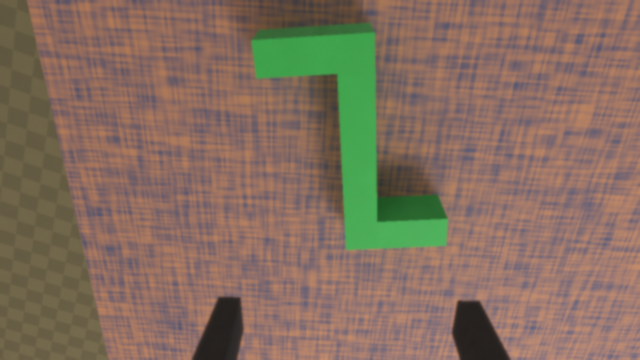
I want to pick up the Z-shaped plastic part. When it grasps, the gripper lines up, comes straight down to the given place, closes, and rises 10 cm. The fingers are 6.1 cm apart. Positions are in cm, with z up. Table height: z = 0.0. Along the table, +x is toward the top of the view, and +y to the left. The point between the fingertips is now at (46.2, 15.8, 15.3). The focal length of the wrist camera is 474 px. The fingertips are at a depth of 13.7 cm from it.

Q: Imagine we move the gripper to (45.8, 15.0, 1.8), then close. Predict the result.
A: It's held firmly, and lifts cleanly.
